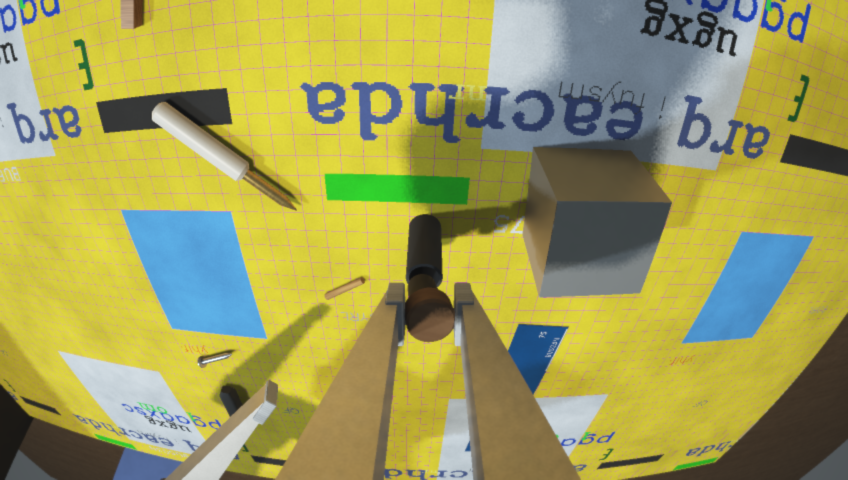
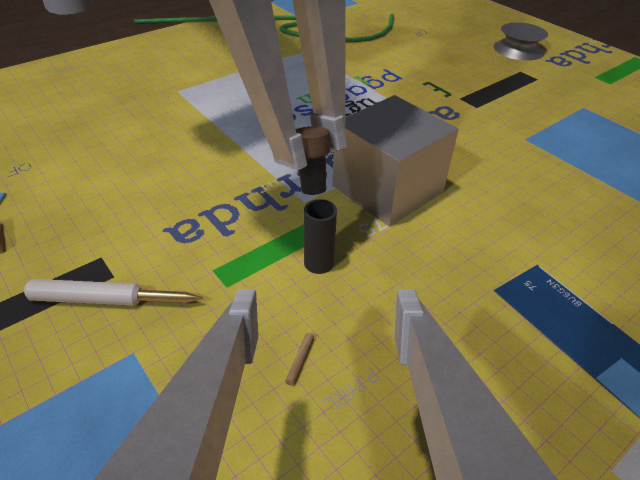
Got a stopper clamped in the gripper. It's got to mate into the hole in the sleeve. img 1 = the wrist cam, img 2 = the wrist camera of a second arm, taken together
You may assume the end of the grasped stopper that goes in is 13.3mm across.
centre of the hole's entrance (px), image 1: (424, 278)
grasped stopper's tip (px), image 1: (421, 287)
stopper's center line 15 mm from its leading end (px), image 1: (426, 303)
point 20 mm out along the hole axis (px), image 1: (423, 310)
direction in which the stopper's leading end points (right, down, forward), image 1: [-0.13, -0.34, 0.93]
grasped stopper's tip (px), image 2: (313, 190)
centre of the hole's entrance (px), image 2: (320, 209)
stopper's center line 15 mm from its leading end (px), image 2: (311, 160)
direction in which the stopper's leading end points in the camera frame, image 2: [0.06, 0.89, 0.44]
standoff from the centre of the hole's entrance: 10.4 mm
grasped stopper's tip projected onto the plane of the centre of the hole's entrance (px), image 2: (313, 206)
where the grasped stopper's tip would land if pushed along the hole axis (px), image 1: (422, 271)

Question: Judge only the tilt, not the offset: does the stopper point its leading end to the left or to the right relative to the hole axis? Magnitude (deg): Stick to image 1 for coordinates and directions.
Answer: left, 8 degrees

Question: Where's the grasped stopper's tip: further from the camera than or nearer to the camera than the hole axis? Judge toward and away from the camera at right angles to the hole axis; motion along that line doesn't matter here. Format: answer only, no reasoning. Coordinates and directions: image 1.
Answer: nearer

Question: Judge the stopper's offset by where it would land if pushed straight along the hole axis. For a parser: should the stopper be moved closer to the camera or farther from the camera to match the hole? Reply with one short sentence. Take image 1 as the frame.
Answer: It should be moved farther from the camera.

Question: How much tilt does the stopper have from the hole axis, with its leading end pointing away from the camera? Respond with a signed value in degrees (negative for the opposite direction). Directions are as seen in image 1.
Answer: 17

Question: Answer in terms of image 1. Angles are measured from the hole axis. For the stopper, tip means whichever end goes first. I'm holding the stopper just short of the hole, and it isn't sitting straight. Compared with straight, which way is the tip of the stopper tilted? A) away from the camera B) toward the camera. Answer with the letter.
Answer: A

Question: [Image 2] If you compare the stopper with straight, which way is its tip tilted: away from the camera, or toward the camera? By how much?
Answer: Toward the camera, 18 degrees
